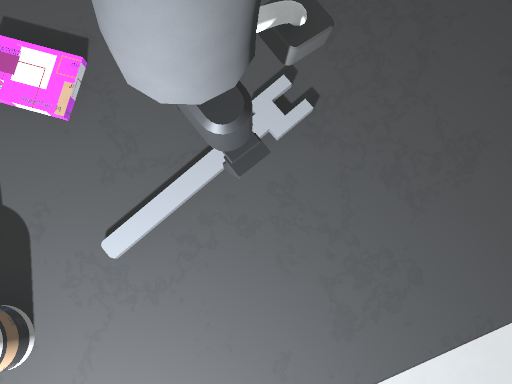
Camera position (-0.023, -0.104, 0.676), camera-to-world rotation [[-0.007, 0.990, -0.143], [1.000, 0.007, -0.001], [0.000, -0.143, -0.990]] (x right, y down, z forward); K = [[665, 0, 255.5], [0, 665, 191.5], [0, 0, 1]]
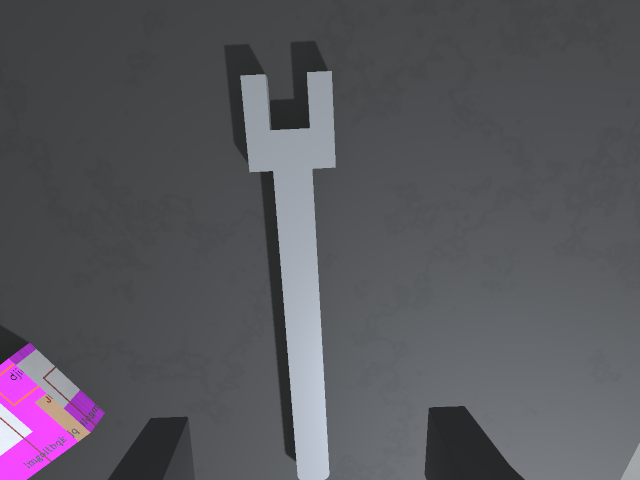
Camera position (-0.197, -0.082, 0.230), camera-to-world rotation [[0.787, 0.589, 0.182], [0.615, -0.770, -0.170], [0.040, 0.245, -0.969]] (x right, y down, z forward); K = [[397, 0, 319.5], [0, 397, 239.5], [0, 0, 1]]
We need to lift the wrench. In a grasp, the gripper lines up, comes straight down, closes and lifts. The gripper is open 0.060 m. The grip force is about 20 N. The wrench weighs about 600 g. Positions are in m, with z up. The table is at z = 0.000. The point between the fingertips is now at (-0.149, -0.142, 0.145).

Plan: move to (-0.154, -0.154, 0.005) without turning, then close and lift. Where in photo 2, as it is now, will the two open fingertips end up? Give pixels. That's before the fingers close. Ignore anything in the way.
(237, 284) and (337, 281)

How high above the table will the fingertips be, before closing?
0.005 m

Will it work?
Yes
